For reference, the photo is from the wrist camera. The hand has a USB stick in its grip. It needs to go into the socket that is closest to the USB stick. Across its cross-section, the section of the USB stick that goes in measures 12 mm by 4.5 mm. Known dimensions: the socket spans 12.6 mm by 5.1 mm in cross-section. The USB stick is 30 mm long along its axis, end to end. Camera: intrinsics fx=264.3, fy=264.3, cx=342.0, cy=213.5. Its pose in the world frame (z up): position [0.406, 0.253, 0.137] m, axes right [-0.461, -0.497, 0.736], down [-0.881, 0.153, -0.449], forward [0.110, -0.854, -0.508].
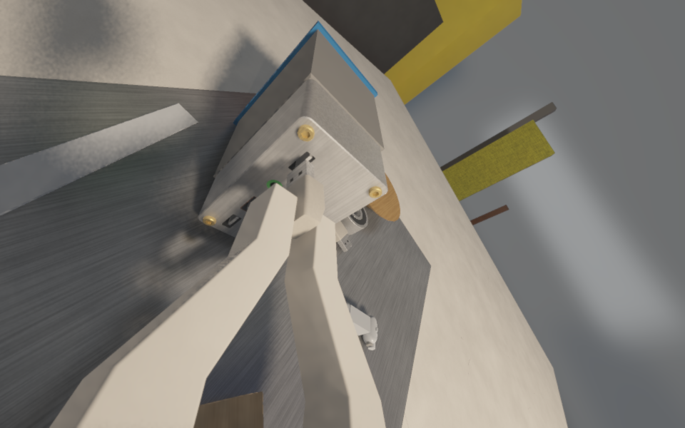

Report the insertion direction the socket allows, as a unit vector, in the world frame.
[0.75, -0.67, 0.00]
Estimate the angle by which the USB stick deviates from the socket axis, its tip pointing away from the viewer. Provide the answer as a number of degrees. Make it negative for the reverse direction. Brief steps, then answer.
If it were straight, the USB stick would be seen about 41° from end-on
It's seen about 42° from end-on
Its back end leans 42 - 41 = 1° away from the viewer, so its tip points toward the viewer
=> -1
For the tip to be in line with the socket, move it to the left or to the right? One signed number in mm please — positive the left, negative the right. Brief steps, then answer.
Tip at (300,170), socket at (301,163)
Gap along the axis ≈ 4.7 mm
Pushed straight in, it lands at (301,163)
Its miss has a component of 0.3 px to the left
Scale that way ≈ 2.36 px/mm
Offset = 0.3 / 2.36 = 0.1 mm
=> -0.1
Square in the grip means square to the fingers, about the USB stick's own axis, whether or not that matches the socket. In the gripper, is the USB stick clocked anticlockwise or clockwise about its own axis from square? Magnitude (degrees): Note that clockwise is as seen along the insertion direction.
0°
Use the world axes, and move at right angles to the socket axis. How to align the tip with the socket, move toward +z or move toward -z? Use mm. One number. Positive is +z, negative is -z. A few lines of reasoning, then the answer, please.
Move to the right ≈ 0.1 mm, along [-0.55, -0.61, 0.57]
Move away from the viewer ≈ 0.0 mm, along [-0.38, -0.42, -0.82]
z: 0.1 × 0.57 + 0.0 × -0.82 = 0.1 mm
=> 0.1
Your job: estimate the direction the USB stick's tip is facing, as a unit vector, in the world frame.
[0.80, -0.60, -0.03]
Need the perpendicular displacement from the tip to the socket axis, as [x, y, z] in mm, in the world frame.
[-0.1, -0.1, 0.1]
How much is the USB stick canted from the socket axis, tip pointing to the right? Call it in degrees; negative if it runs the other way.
-5
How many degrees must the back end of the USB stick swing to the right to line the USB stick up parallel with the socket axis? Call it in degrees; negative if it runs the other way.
-5
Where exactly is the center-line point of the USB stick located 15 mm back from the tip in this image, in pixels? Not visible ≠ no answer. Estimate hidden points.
(300,196)
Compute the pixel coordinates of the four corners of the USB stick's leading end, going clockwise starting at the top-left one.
(286,174), (306,159), (314,165), (294,180)
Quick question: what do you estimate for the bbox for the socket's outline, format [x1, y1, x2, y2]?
[287, 151, 316, 174]
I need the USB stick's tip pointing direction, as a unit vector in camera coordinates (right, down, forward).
[-0.09, -0.78, 0.62]
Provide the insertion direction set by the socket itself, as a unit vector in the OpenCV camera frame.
[-0.01, -0.76, 0.65]
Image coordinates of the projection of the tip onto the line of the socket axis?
(300,170)
